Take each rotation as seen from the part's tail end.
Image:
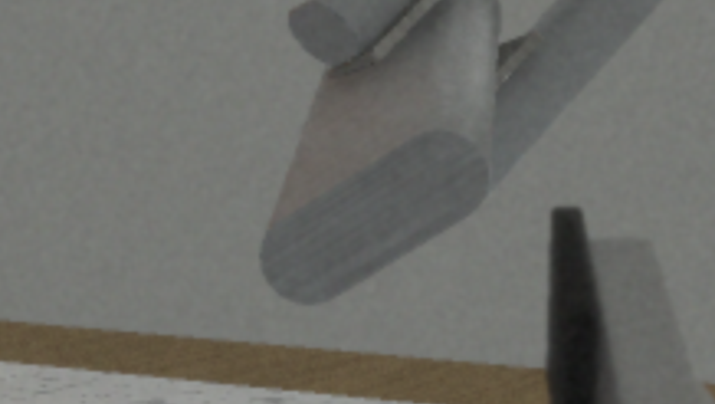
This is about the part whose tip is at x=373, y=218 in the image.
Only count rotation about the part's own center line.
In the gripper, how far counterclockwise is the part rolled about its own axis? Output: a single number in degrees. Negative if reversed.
+7
